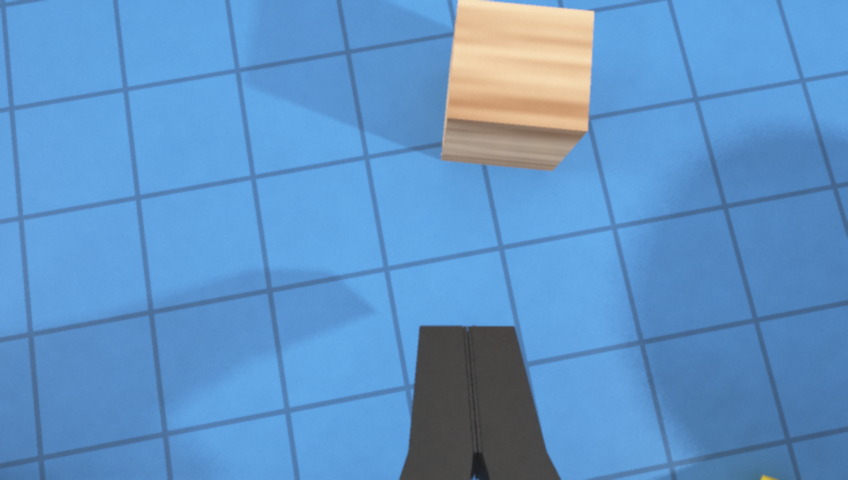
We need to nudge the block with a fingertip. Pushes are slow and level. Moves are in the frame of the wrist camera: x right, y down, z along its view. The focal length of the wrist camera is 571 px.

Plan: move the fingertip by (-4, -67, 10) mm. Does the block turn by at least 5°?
Yes.
